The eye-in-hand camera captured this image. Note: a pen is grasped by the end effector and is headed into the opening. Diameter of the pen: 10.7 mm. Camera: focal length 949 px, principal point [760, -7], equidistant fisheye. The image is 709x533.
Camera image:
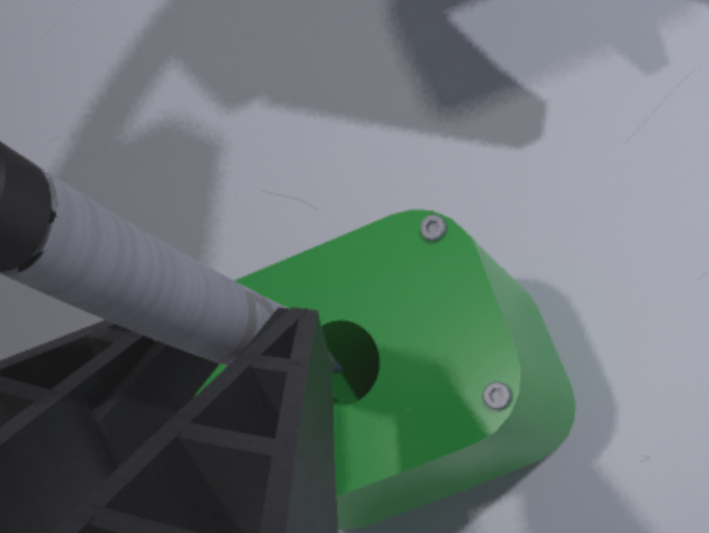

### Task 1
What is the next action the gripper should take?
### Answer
It's lined up and straight, so slide it straight in.
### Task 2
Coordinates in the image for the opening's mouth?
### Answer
[339, 362]
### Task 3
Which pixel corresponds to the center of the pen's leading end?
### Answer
[339, 369]
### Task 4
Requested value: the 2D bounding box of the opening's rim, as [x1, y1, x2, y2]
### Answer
[301, 320, 379, 405]
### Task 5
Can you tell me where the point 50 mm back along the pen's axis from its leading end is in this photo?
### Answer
[169, 296]
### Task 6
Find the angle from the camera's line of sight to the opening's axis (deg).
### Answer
26 degrees
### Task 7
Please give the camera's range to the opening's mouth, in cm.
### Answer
16.0 cm
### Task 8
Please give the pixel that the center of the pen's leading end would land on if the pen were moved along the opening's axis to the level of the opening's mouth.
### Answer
[339, 369]
